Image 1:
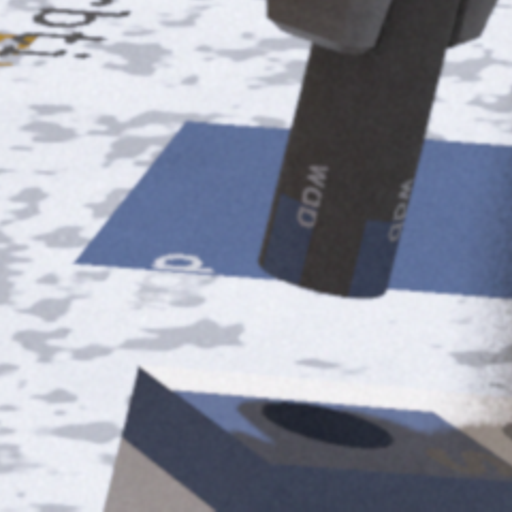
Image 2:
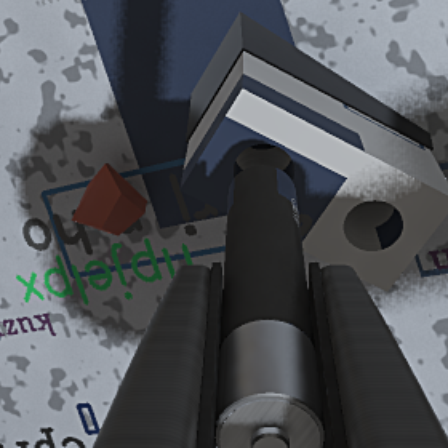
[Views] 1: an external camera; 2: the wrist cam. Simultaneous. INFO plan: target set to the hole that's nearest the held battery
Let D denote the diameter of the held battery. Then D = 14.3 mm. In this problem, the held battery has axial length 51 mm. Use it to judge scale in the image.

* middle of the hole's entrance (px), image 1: [327, 424]
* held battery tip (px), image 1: [321, 280]
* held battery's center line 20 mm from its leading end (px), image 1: [365, 101]
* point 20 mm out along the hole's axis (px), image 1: [371, 247]
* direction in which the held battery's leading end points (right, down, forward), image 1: [-0.24, 0.97, 0.10]
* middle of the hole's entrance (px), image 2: [263, 171]
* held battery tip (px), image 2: [262, 193]
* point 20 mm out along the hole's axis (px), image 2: [266, 228]
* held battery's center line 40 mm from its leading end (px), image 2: [267, 367]
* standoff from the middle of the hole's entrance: 14.8 mm
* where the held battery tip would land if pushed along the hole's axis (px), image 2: [260, 154]
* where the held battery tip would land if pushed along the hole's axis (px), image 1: [288, 411]
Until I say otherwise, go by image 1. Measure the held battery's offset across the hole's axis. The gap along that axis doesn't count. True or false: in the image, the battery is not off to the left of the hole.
False
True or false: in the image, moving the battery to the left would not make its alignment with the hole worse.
False
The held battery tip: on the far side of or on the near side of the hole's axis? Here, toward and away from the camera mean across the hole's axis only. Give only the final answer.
far side
